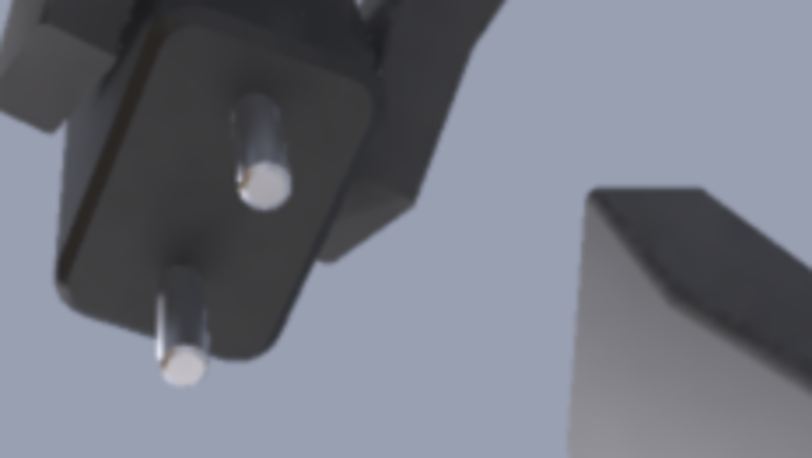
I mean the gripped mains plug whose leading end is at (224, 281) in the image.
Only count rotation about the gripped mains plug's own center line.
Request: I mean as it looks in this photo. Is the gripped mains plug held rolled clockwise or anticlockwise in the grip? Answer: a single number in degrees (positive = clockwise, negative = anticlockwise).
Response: -7
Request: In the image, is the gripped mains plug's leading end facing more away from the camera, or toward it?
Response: toward
